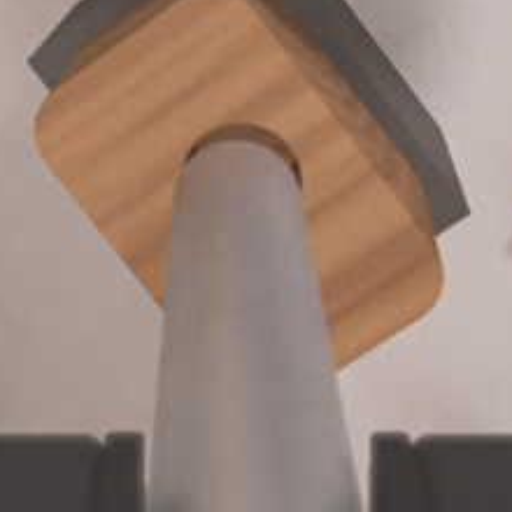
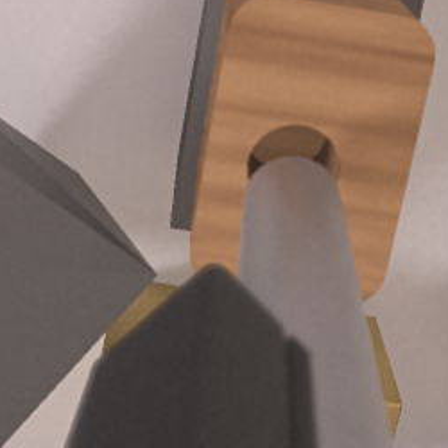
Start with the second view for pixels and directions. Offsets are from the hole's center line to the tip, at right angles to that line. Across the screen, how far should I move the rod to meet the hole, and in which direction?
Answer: 1 mm to the right
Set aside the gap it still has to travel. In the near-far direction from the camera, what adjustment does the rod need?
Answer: Move it nearer the camera.
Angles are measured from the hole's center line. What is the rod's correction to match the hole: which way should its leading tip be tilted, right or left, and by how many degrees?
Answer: Left, 3 degrees
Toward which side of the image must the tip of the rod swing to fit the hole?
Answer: Left
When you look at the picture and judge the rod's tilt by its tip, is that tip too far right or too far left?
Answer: The tip is too far right.
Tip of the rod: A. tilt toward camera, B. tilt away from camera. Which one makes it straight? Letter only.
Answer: A
